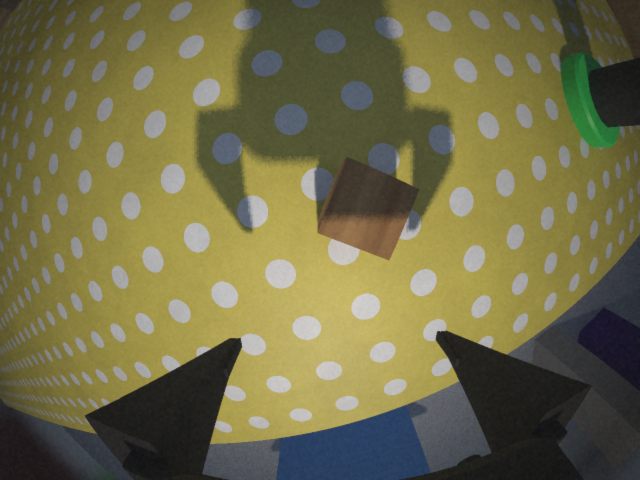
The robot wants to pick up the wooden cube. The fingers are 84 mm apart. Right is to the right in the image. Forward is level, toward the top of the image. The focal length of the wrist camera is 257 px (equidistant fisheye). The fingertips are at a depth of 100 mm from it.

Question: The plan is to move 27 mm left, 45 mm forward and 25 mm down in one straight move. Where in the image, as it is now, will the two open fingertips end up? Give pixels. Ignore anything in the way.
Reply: (194, 227) and (371, 223)

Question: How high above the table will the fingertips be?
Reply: 27 mm

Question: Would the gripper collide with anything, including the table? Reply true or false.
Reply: true

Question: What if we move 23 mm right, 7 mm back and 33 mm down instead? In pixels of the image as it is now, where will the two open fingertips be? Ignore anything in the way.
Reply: (299, 320) and (445, 311)

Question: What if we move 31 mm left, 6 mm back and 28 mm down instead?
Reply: (204, 318) and (358, 320)

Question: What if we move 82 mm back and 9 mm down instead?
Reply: (266, 435) and (400, 429)

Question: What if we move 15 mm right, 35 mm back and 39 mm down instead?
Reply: (288, 353) and (422, 346)
